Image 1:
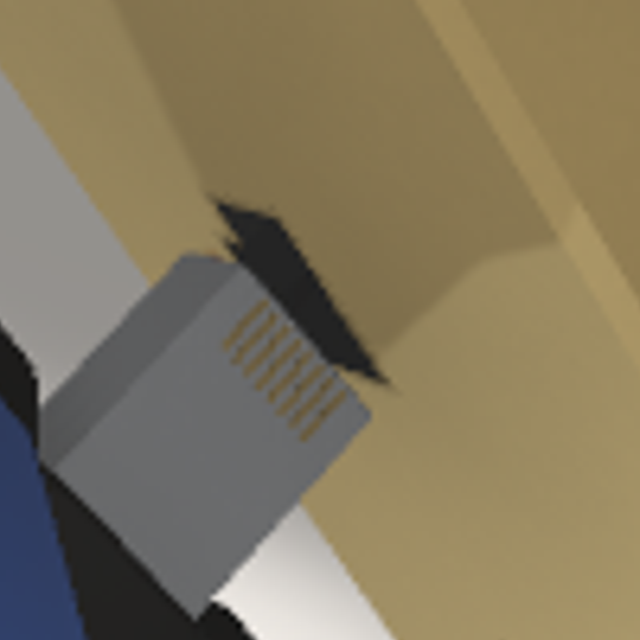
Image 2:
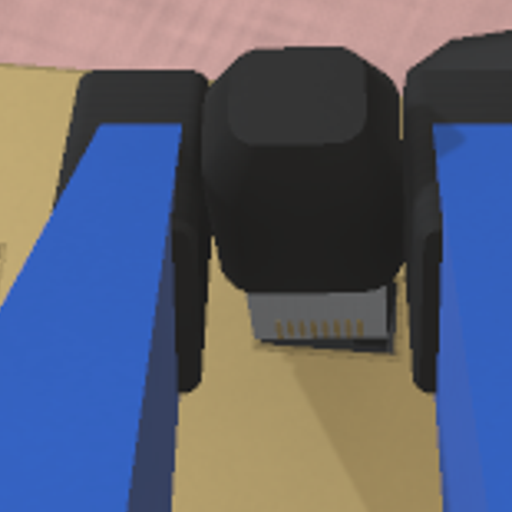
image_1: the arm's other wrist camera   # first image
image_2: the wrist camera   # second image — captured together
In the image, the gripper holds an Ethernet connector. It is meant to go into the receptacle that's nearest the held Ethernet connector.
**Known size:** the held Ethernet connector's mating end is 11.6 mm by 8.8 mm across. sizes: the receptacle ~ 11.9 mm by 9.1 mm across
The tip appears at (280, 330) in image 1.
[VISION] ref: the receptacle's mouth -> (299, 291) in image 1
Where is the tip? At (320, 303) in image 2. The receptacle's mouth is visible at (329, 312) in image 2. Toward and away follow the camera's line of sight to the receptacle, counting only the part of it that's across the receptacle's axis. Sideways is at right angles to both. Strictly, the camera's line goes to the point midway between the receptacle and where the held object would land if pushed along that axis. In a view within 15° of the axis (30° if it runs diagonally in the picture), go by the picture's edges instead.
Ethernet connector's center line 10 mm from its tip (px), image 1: (158, 466)
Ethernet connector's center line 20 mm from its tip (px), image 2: (308, 198)
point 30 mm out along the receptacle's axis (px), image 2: (347, 153)
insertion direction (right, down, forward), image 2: [-0.03, 0.59, 0.80]
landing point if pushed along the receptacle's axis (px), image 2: (319, 313)
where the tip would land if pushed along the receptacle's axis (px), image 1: (309, 303)

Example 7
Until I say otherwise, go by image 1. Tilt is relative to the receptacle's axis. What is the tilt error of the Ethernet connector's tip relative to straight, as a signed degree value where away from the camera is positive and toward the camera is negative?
-3°

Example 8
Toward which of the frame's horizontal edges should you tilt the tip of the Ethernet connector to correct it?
Toward the bottom edge

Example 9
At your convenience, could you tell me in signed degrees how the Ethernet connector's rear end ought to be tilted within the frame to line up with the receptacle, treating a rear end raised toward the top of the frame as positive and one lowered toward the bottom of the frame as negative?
+4°

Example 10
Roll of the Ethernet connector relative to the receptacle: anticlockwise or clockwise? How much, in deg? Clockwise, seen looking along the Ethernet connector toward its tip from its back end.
4° anticlockwise
